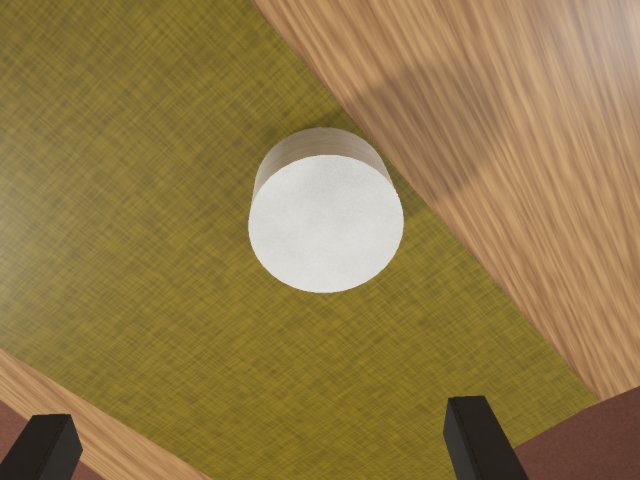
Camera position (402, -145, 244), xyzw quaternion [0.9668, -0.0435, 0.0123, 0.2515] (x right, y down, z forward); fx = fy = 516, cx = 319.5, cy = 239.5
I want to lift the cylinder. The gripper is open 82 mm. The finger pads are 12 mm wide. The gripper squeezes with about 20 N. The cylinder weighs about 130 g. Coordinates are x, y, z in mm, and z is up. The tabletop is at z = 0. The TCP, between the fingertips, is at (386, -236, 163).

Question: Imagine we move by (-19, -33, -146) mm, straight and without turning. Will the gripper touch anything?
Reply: Yes.

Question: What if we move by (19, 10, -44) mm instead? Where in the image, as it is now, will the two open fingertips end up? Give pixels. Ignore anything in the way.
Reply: (189, 275) and (473, 265)

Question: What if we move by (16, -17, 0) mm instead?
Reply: (166, 474) and (507, 458)
